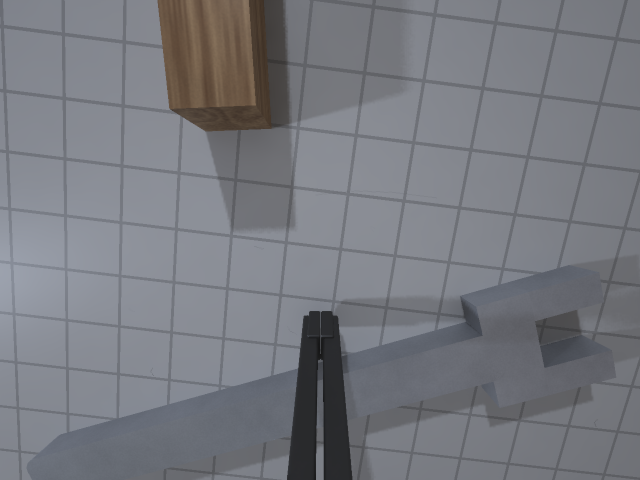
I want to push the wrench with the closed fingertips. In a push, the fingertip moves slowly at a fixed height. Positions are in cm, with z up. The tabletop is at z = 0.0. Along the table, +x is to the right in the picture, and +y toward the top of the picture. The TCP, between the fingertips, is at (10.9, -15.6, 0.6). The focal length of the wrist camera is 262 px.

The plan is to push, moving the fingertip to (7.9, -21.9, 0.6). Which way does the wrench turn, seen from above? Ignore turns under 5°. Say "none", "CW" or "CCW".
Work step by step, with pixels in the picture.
The push goes from (320, 322) to (263, 435).
In the picture, it goes mostly down.
The center of mass is at (331, 390).
The push's line passes left of the center of mass.
Pushing down, left of the center of mass, turns it counterclockwise.
Answer: CCW
